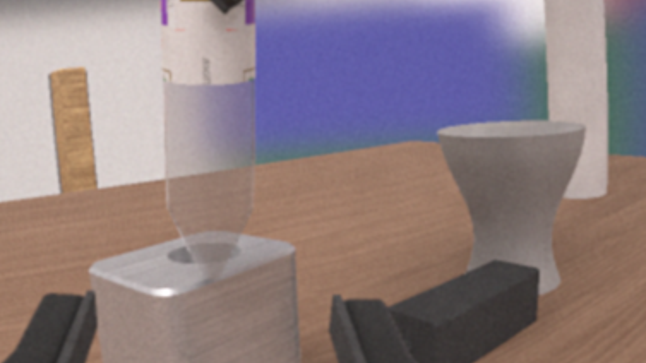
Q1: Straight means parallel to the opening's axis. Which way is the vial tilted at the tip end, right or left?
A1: Left
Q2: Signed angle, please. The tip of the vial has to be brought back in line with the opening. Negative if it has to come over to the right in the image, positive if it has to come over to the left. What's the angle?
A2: -4°
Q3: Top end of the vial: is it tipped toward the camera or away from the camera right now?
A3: toward
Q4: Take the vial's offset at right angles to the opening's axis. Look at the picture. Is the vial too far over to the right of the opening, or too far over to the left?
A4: right
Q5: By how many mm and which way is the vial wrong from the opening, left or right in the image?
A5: 1.7 mm right
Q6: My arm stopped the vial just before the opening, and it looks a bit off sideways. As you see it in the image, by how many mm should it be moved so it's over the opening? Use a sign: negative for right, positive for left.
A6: +1.7 mm
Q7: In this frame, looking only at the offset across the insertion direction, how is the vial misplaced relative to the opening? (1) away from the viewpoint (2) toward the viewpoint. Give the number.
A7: 2
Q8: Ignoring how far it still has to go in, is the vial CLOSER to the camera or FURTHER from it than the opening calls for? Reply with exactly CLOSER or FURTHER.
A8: CLOSER
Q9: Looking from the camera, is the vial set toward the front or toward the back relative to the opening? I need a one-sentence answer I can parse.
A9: It is set toward the front.
